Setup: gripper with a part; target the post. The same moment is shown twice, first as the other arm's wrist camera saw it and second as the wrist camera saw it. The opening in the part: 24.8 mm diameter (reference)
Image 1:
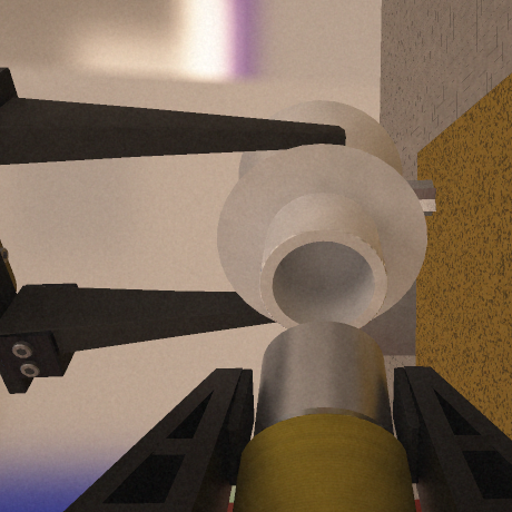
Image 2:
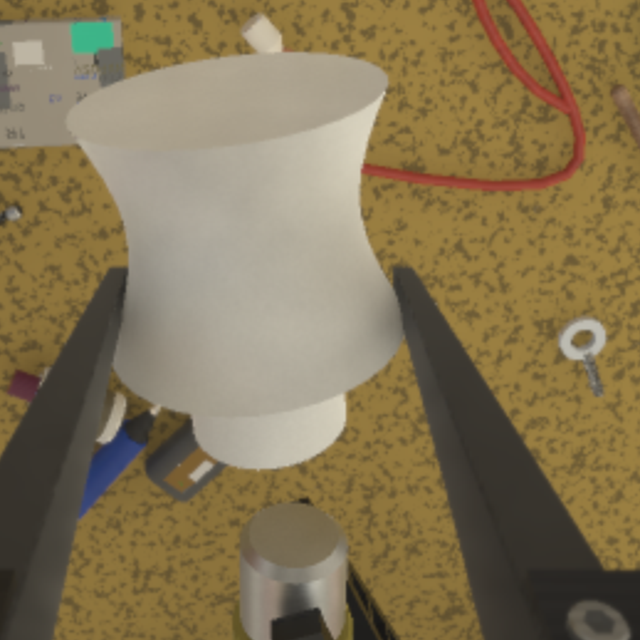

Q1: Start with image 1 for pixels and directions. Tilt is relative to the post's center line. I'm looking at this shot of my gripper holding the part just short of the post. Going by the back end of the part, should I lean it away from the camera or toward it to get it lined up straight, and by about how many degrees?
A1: Toward the camera, 7°

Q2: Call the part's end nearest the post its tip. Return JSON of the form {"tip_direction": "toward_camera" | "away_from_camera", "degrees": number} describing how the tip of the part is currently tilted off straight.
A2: {"tip_direction": "toward_camera", "degrees": 7}

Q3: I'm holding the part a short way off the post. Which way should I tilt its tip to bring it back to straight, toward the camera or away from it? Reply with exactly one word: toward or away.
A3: away

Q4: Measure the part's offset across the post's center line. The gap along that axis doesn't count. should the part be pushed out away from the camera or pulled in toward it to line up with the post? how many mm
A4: pulled in toward the camera, 5 mm

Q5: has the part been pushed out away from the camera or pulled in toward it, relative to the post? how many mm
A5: pushed out away from the camera, 5 mm
